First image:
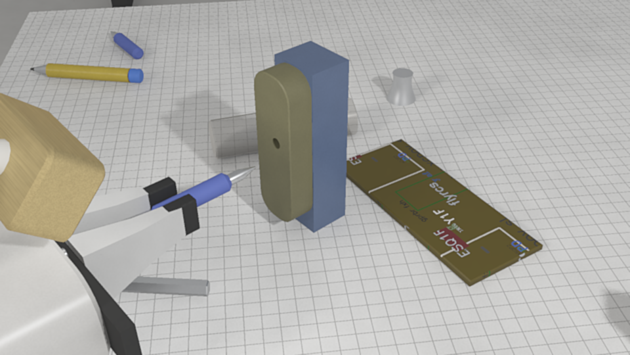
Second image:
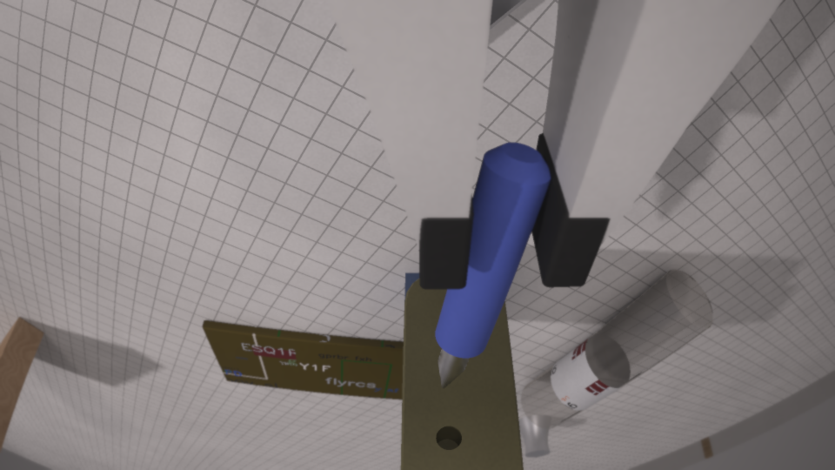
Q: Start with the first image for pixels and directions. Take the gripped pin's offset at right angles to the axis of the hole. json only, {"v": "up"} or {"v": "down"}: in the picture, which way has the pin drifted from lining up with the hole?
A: {"v": "down"}

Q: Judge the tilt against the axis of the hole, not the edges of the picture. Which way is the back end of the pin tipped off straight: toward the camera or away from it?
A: The back end is tipped away from the camera.

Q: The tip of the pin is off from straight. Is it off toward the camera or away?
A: toward

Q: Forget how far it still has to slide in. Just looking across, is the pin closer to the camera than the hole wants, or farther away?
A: farther away

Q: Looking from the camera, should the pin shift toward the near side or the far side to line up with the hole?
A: Near side
